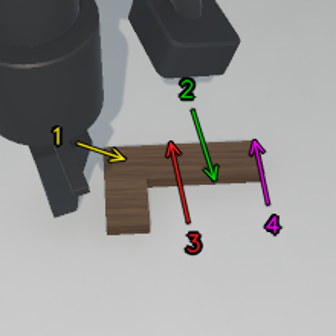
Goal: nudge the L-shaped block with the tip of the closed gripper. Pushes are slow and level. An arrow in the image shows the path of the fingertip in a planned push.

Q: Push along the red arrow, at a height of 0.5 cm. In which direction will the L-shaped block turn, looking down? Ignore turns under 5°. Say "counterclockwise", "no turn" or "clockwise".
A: counterclockwise
